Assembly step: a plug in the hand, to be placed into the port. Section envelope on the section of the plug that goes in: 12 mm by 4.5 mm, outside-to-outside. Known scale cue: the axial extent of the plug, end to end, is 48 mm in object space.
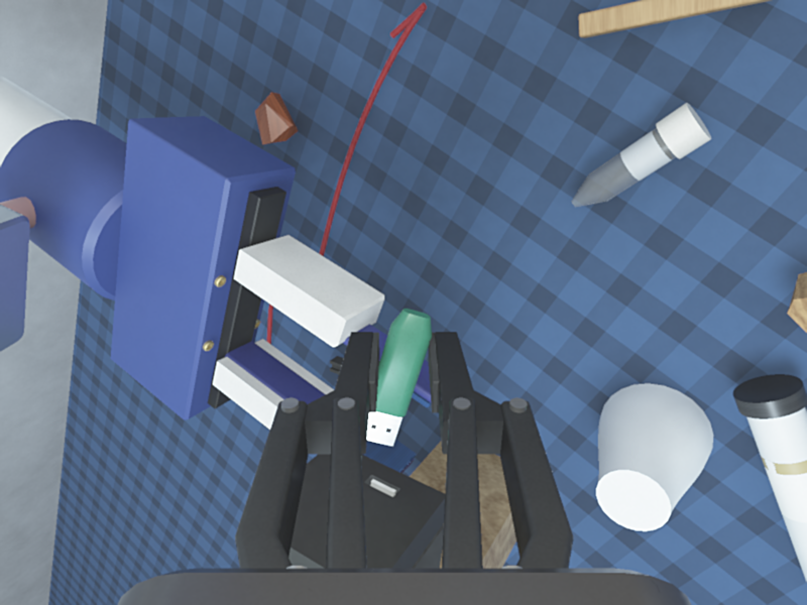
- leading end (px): (376, 439)
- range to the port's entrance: 20.7 cm
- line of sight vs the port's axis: 47°
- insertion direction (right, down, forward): [-0.07, 0.91, 0.41]
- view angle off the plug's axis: 60°
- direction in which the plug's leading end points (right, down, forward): [-0.28, 0.92, 0.27]
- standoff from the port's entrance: 15.4 mm
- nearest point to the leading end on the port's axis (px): (384, 450)
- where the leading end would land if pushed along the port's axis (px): (374, 473)
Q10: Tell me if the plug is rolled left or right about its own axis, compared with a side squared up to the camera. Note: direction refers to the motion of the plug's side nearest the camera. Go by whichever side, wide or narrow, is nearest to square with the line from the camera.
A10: right
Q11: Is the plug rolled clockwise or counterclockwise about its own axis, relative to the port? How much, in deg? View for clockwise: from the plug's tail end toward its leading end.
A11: counterclockwise, 31°
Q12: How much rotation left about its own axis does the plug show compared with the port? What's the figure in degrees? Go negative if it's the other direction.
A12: -31
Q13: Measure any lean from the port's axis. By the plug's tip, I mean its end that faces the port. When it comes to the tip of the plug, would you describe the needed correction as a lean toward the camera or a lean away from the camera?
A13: Away
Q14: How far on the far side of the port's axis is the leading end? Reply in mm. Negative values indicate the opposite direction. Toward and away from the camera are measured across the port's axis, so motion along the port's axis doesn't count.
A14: 5.9
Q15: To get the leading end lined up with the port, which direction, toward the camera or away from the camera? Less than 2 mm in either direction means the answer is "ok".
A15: toward
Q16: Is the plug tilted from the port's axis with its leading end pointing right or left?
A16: left
